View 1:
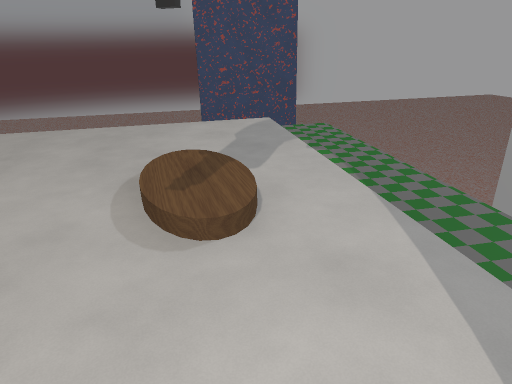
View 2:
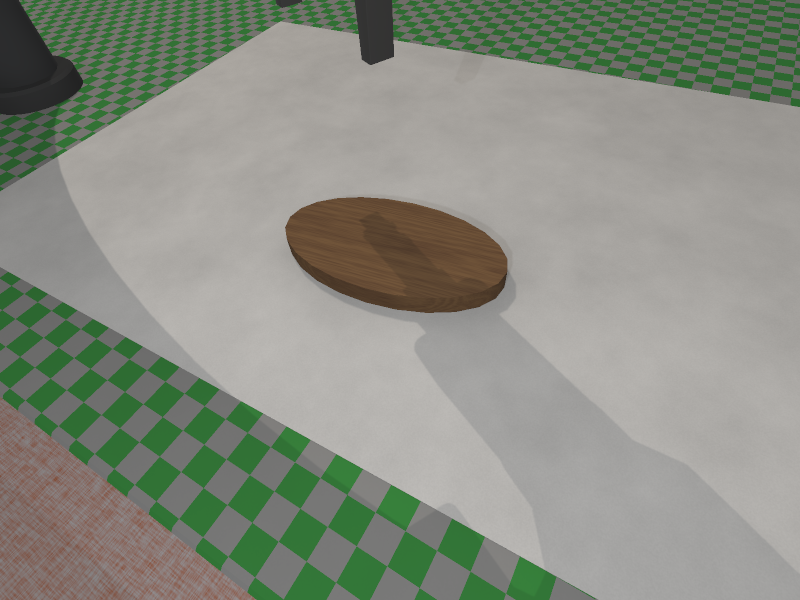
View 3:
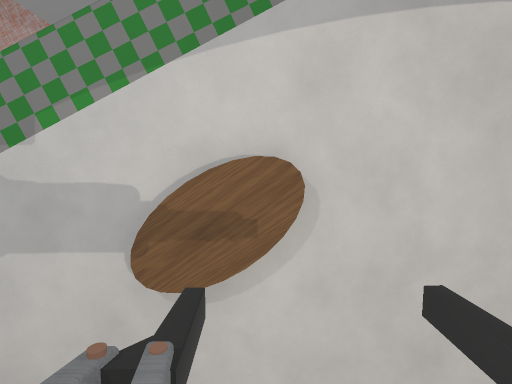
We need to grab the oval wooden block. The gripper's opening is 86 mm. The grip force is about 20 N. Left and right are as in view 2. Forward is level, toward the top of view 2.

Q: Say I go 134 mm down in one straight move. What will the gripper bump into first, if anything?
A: The oval wooden block
